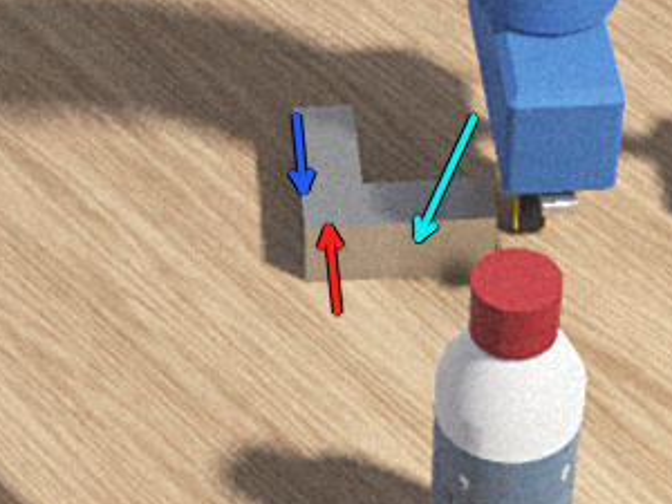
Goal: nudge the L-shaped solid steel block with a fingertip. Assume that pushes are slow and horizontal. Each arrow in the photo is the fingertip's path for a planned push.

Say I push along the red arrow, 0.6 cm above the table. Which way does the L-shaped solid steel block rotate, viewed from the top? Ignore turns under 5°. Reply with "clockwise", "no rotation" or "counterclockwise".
clockwise
